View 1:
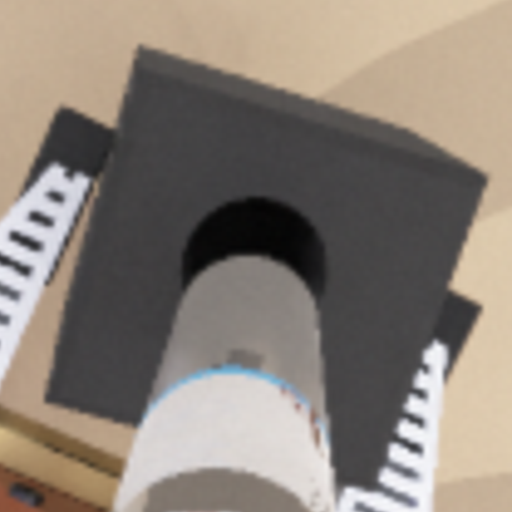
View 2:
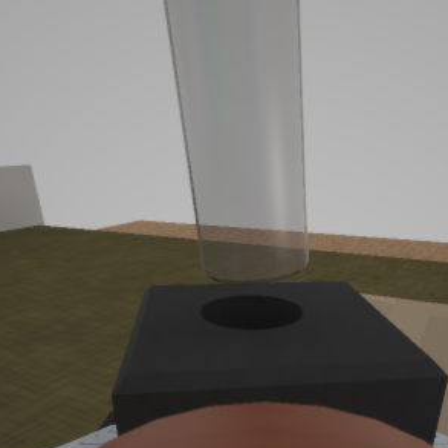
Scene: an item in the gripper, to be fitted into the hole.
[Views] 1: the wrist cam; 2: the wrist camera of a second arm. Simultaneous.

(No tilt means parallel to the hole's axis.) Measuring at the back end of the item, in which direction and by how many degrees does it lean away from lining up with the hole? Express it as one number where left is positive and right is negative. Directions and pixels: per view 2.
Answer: +5°
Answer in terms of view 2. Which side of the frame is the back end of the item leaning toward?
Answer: Left
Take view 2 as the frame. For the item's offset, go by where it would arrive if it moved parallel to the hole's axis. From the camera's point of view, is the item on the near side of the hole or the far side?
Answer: The near side.
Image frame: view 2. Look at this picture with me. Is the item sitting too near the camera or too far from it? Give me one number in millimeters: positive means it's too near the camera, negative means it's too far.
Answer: +5 mm
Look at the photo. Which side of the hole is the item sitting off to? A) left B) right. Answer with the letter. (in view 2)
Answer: B
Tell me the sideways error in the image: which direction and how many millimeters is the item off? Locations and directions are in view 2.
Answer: Right, 1 mm
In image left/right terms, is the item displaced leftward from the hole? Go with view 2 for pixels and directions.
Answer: No
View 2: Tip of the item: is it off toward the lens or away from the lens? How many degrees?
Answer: Away from the lens, 2°
